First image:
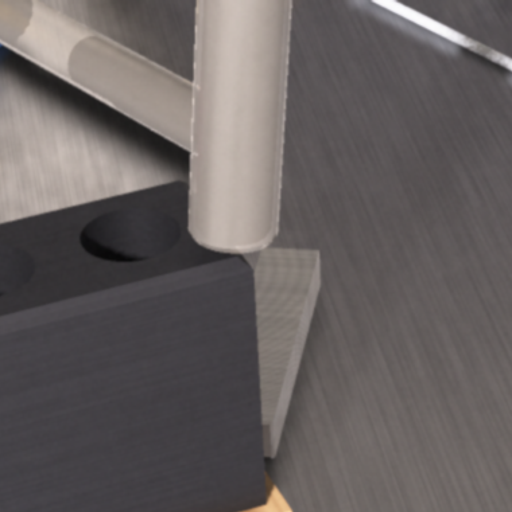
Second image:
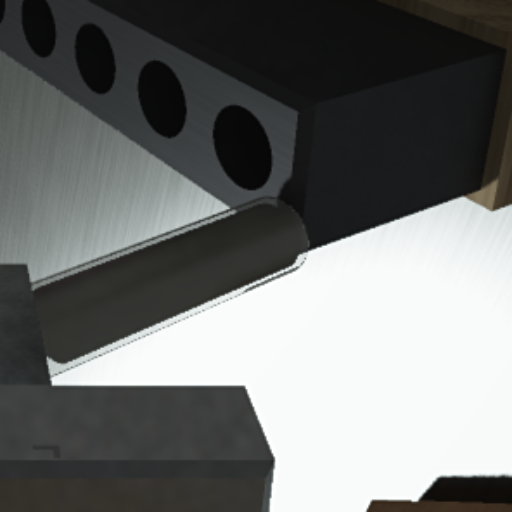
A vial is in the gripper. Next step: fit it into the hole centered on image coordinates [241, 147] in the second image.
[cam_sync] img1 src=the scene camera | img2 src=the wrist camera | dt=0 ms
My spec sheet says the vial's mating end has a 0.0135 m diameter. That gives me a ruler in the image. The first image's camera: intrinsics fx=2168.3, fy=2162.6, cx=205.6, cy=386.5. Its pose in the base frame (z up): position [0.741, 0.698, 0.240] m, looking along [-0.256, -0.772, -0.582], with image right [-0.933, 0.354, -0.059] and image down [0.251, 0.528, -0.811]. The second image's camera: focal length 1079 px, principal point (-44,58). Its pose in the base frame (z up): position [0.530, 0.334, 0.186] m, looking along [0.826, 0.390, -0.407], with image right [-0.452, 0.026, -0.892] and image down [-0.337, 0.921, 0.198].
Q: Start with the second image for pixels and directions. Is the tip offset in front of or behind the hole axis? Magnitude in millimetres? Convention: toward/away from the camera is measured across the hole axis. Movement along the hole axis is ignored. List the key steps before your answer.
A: The second image: tip at (279,233), hole at (241,147)
The first image: tip at (232,235), hole at (130,234)
Let g be the gap along the axis, d the offset away from the second image's camera, and s the offset downward in the second image
s ≈ 15.9 mm
In the second image it looks -1.4 mm out along the axis: 0.8 g + 0.6 d - 0.03 s = -1.4
In the first image it looks -1.5 mm out along the axis: 0.85 g - 0.42 d - 0.31 s = -1.5
Solving: g = 2.0 mm, d = -4.2 mm
Answer: 4.2 mm in front
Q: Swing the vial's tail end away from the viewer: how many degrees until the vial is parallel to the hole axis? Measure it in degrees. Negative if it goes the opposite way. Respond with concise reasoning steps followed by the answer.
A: Tip at (279,233)
30 mm back along its center line: (150,285)
If it were straight, that would be at (134,283)
The difference has a component of 12.9 px toward the viewer
At about 3.21 px/mm, that's 12.9 / 3.21 = 4.0 mm
Its tail end leans asin(4.0 / 30) = 8° that way, so its tip points away from the viewer
Answer: 8
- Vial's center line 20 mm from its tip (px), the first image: (238,112)
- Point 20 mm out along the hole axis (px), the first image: (119,119)
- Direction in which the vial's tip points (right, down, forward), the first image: [-0.04, 0.87, 0.50]
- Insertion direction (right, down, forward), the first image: [0.06, 0.81, 0.58]
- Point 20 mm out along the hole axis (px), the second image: (149,174)
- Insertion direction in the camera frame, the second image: [0.89, -0.20, 0.41]
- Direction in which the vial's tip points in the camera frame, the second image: [0.83, -0.18, 0.53]
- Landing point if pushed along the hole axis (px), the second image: (288,230)
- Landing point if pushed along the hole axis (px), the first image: (233,246)
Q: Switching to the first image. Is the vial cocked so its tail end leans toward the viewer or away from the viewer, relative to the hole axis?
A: Away
